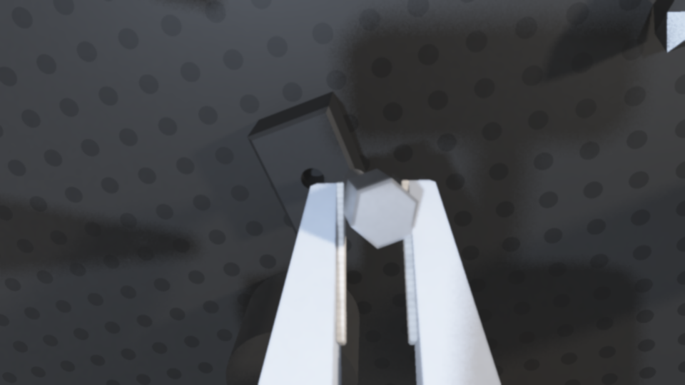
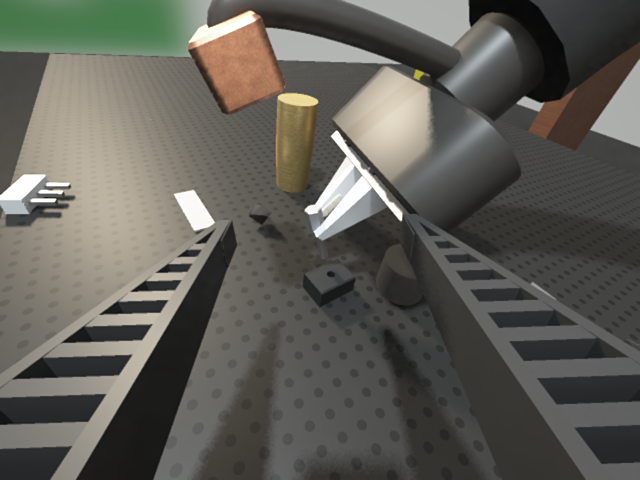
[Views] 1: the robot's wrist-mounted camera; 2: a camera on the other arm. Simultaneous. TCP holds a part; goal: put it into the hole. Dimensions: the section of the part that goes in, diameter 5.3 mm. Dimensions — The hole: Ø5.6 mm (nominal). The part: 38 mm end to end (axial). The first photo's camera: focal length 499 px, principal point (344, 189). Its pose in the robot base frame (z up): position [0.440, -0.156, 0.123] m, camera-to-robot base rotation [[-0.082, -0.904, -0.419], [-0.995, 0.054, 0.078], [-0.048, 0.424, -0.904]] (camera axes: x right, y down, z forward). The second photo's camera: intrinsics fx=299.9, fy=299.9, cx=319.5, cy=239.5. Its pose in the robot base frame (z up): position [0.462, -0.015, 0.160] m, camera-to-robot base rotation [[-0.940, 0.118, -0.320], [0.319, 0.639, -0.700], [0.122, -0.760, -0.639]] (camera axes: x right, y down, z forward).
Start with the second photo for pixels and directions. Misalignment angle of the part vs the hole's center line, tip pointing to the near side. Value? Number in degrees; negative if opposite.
1.2
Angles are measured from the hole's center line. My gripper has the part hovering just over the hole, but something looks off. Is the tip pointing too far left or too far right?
Too far right.
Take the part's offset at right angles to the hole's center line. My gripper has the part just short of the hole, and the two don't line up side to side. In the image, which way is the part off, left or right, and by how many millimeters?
Left, 7 mm
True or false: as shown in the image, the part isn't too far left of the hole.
False
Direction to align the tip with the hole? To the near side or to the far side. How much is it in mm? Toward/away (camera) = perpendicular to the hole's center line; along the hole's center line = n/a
near side, 8 mm
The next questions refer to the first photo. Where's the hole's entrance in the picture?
(312, 178)
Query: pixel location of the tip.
(354, 180)
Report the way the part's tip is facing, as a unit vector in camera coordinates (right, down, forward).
[-0.10, -0.14, 0.98]
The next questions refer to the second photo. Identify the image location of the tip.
(324, 256)
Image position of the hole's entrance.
(330, 274)
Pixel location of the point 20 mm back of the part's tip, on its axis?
(318, 232)
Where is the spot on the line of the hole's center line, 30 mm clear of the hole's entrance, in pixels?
(338, 240)
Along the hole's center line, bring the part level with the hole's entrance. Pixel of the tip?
(322, 264)
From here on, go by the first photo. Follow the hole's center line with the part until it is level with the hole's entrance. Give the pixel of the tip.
(355, 168)
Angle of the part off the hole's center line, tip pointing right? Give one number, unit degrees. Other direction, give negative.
-5.4
